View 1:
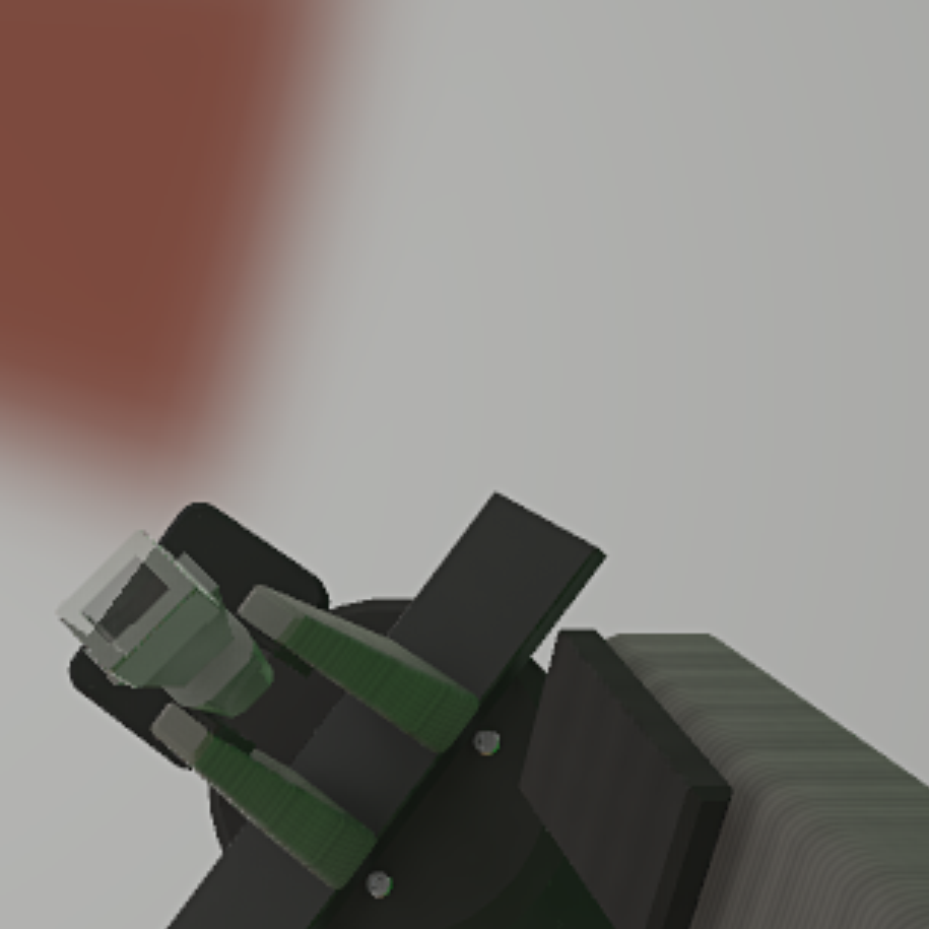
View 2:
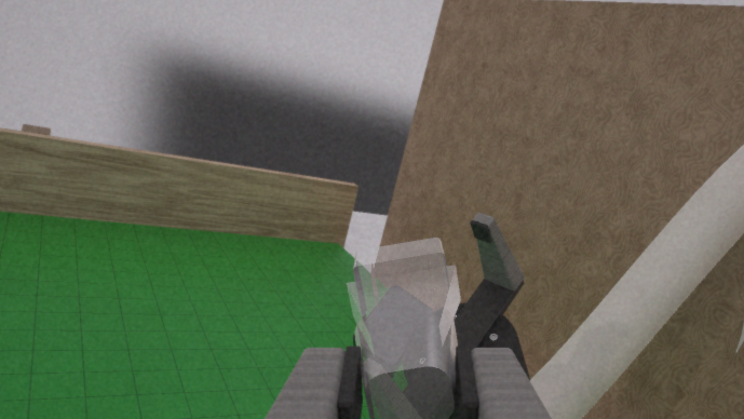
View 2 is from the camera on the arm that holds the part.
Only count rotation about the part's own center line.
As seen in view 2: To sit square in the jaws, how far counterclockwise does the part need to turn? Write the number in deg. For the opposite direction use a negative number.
-9
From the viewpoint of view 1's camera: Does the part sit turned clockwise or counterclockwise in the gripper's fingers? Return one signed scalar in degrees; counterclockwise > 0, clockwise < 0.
-9
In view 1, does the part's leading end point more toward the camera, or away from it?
Toward
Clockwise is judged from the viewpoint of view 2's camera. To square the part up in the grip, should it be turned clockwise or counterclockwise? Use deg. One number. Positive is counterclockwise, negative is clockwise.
-9
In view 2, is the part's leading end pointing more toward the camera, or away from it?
Away
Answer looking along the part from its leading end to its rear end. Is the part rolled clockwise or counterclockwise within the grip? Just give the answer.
Clockwise
